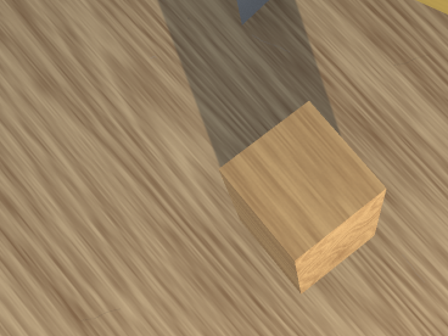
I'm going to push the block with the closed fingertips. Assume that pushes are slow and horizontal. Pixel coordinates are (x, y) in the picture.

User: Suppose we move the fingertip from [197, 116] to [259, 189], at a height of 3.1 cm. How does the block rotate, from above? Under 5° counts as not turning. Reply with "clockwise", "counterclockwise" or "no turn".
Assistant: counterclockwise
